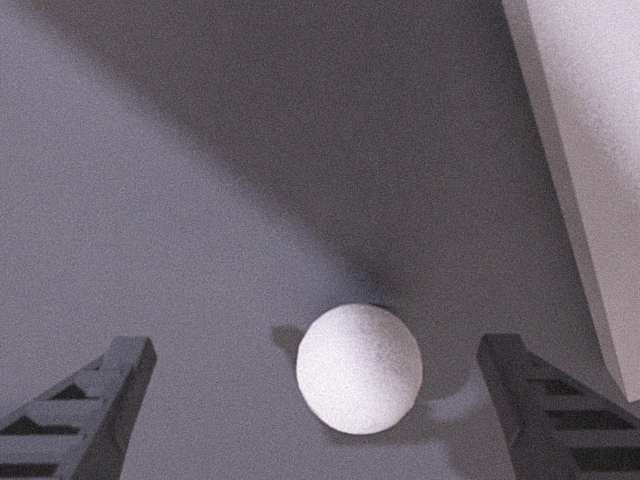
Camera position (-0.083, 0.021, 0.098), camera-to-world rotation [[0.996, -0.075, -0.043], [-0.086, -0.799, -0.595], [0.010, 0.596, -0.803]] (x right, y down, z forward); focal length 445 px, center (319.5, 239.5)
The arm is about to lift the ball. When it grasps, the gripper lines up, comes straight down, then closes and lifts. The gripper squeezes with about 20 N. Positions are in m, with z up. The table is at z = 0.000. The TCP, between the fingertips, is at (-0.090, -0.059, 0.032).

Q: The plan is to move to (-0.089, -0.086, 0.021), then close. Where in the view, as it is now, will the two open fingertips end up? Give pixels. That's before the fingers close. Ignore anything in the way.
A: (199, 380) and (458, 377)

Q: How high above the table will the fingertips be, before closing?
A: 0.021 m

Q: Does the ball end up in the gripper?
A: Yes.
